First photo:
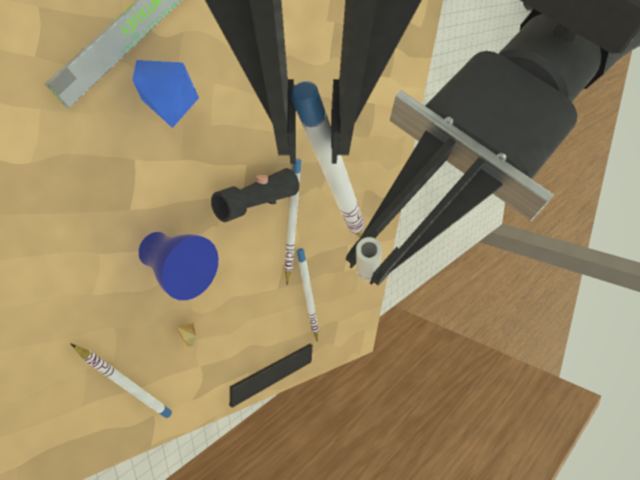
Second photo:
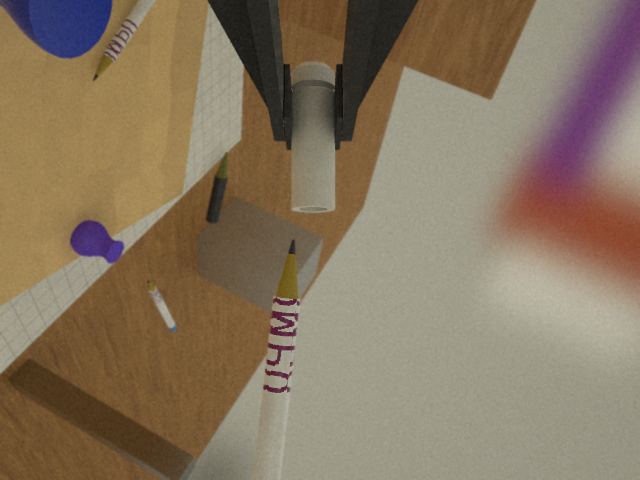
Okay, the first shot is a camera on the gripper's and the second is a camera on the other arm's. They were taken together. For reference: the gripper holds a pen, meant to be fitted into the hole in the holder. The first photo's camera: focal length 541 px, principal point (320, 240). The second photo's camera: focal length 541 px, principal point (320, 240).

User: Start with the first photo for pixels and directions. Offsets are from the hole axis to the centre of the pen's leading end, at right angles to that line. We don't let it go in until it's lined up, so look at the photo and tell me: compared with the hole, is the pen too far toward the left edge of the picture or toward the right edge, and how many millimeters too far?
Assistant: Toward the left edge, 4 mm
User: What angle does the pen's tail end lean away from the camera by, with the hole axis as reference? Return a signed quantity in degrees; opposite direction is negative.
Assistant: 1
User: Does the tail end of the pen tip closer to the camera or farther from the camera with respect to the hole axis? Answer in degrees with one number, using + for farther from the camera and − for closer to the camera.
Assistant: 1
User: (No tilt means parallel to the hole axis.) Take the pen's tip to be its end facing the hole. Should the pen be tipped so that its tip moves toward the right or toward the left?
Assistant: Its tip should move toward the left.
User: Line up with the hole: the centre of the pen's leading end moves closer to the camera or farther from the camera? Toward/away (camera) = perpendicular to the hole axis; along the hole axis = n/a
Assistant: closer
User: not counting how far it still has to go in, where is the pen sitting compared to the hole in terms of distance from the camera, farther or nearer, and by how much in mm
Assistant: farther, 3 mm
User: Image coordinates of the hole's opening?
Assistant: (369, 249)
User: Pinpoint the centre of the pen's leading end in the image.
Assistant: (360, 237)
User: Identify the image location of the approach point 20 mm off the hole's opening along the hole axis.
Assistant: (370, 236)
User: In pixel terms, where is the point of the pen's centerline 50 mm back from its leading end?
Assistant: (343, 193)
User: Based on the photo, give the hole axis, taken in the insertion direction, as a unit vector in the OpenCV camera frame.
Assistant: [0.07, 0.29, 0.95]
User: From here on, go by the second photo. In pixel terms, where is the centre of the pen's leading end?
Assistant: (293, 239)
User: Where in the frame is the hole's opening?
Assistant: (313, 209)
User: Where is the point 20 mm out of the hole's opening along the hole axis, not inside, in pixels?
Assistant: (313, 283)
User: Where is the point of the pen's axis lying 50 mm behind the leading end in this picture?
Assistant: (272, 427)
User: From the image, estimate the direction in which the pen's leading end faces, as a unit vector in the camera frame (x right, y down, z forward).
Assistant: [0.11, -0.99, 0.04]
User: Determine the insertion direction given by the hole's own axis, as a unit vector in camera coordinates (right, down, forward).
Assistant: [0.00, -1.00, 0.10]
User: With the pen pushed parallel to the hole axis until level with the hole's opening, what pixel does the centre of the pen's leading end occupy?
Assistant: (293, 209)
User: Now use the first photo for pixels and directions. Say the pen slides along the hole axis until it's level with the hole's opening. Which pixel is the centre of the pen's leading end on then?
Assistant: (360, 242)
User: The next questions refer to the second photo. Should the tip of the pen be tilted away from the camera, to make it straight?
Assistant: Yes
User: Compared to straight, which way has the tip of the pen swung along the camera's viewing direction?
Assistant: Toward the camera
